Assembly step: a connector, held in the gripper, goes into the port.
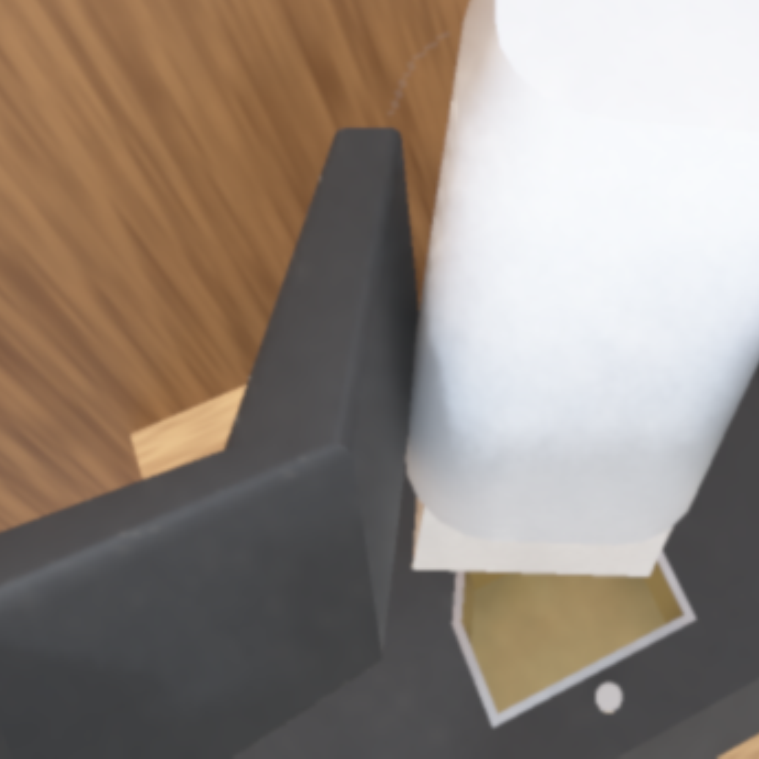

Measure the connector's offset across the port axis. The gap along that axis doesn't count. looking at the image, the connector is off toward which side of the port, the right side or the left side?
the left side
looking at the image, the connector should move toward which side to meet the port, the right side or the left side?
the right side
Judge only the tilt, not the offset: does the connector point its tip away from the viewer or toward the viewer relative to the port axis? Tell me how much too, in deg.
4 degrees toward
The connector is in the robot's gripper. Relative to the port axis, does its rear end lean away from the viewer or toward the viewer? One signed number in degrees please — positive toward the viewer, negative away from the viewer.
-4
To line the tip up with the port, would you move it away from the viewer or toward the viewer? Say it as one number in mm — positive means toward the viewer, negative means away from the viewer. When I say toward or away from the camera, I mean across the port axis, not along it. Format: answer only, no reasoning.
1
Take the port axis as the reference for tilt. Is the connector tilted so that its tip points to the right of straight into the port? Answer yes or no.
no
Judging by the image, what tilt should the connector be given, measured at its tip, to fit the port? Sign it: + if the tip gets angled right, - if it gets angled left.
10°
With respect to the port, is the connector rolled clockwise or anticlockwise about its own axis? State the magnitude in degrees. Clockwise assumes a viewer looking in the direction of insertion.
25 degrees clockwise
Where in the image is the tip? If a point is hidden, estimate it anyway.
(532, 487)
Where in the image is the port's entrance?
(560, 589)
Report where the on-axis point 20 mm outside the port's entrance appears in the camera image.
(554, 499)
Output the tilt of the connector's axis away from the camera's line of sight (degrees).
26
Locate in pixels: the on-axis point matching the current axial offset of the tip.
(554, 492)
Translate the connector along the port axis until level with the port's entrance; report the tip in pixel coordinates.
(541, 585)
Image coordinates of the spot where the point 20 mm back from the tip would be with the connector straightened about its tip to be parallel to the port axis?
(520, 362)
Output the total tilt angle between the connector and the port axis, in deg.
11
